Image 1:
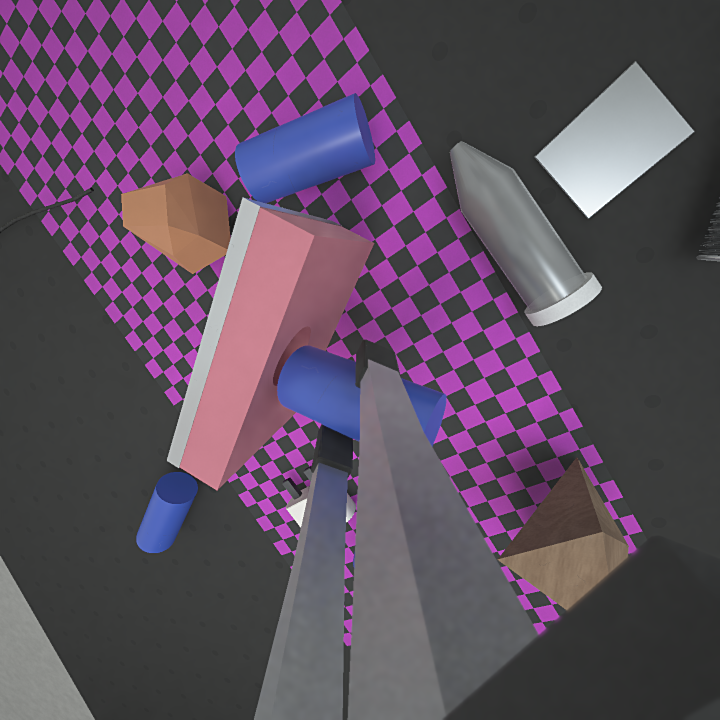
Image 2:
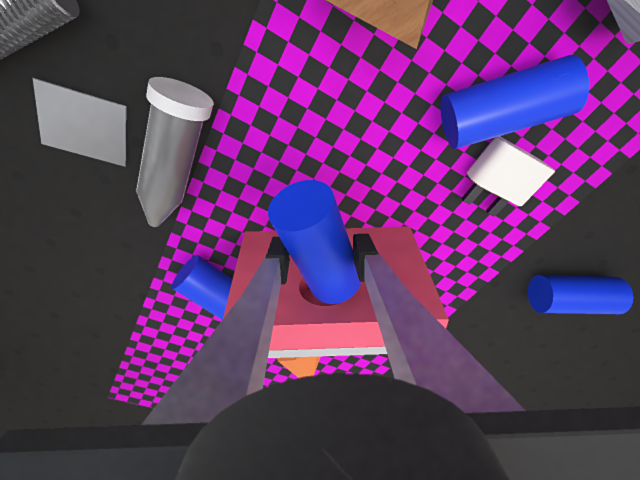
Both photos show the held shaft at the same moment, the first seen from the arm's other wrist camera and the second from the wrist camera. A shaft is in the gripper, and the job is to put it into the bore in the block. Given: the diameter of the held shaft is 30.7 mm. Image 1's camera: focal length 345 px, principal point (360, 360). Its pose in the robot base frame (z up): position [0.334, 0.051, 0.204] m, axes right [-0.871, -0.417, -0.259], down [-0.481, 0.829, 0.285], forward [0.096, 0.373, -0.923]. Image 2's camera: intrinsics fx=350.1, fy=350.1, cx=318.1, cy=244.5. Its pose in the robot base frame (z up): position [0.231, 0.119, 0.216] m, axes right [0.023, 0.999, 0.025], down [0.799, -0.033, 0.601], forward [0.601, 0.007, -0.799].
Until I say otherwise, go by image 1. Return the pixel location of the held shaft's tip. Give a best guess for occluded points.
(300, 376)

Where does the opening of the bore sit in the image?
(292, 356)

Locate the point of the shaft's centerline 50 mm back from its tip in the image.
(397, 416)

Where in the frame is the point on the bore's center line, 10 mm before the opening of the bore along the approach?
(310, 366)

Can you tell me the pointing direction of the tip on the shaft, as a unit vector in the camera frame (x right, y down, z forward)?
[-0.86, -0.30, 0.41]

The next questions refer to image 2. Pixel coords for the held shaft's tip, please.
(335, 280)

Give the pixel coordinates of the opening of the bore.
(325, 286)

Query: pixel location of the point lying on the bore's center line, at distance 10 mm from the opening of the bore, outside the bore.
(325, 274)

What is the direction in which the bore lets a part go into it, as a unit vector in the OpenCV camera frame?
[0.02, 0.80, 0.60]

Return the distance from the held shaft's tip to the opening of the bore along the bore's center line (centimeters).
0.80 cm

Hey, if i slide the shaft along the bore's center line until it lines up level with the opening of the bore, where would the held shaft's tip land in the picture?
(335, 290)

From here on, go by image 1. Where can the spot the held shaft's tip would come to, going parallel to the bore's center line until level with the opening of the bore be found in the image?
(285, 368)

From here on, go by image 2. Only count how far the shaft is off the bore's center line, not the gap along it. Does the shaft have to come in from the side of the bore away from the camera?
No

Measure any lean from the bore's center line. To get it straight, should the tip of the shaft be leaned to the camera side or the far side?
Lean it 15° to the camera side.

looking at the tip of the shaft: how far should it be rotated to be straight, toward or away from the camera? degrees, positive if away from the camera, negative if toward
-15°

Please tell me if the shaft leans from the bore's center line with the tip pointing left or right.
Right

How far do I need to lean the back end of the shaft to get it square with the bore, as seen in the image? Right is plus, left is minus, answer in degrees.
14°

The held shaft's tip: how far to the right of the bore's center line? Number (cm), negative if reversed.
+0.59

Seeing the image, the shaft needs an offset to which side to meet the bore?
The left

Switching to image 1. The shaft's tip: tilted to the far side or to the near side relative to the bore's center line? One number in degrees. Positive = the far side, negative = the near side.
+20

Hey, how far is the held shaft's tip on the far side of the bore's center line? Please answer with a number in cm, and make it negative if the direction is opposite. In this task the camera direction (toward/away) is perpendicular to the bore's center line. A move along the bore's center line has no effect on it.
-0.03

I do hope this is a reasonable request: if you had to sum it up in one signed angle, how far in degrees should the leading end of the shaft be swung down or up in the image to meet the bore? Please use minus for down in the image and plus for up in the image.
+7°

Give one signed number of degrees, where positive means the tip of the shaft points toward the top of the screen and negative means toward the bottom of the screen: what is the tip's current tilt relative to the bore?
-7
